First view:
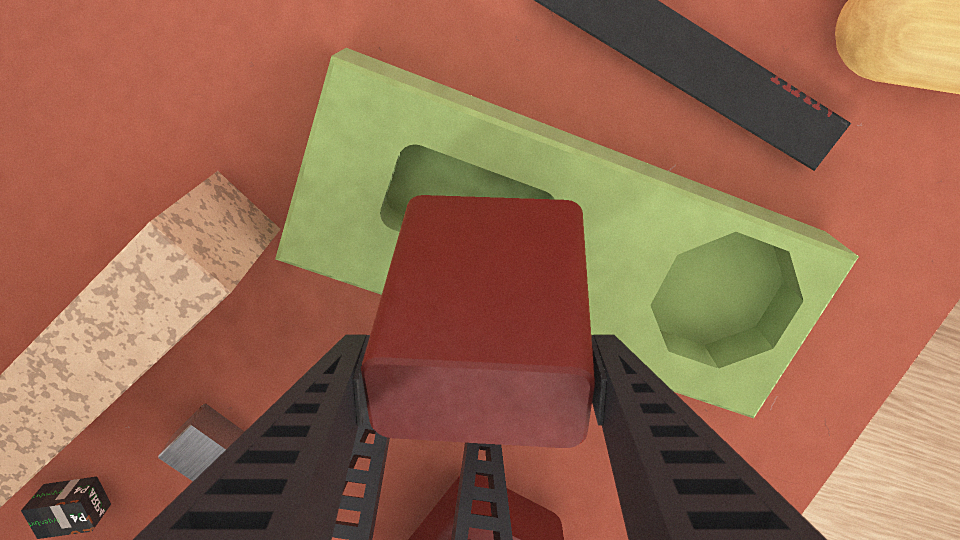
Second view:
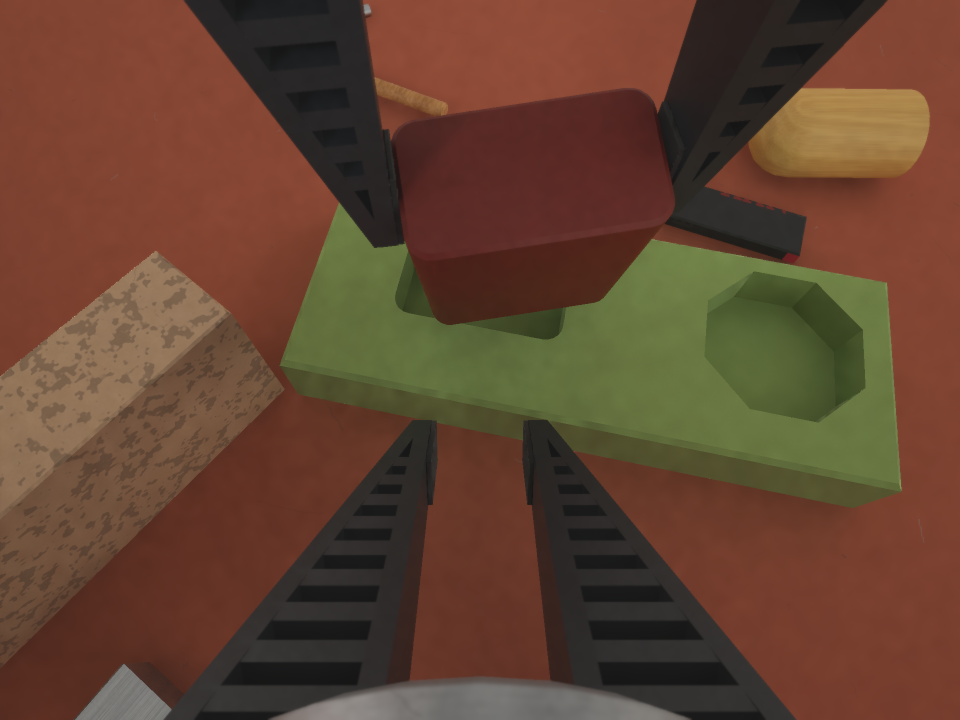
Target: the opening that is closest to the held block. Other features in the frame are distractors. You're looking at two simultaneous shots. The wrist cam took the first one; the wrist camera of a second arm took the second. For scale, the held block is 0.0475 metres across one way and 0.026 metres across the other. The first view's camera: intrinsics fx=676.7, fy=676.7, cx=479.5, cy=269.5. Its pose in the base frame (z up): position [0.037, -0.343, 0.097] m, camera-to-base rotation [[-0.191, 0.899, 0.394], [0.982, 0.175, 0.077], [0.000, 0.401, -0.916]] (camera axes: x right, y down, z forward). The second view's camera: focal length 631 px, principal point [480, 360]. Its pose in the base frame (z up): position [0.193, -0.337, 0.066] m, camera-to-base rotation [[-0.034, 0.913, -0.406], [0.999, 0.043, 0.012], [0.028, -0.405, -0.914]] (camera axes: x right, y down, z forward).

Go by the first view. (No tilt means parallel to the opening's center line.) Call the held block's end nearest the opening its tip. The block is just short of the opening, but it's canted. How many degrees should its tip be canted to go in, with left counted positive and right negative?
+4°
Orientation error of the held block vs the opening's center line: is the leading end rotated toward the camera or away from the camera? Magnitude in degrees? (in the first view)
16° toward
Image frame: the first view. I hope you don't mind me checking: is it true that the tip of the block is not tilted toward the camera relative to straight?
No
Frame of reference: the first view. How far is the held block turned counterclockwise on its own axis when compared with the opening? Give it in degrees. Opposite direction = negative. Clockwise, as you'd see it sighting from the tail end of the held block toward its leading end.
+21
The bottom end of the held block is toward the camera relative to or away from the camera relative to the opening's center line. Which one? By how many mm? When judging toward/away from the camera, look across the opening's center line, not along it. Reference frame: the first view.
3 mm away
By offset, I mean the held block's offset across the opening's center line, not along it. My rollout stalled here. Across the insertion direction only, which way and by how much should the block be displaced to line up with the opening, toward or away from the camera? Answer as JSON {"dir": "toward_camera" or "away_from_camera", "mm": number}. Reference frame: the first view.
{"dir": "toward_camera", "mm": 3}
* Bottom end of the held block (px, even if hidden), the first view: [494, 234]
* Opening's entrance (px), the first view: [468, 210]
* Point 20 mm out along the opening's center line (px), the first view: [466, 234]
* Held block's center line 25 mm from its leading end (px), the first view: [488, 294]
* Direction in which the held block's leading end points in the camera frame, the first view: [0.08, -0.63, 0.77]
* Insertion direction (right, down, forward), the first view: [0.00, -0.40, 0.92]
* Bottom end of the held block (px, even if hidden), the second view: [515, 267]
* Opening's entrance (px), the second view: [484, 285]
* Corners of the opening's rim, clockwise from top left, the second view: [413, 232], [573, 262], [560, 342], [390, 309]
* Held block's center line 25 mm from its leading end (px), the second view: [520, 237]
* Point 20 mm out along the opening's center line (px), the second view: [487, 245]
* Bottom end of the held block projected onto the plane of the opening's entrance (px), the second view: [511, 290]
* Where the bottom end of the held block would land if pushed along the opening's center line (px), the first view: [493, 220]
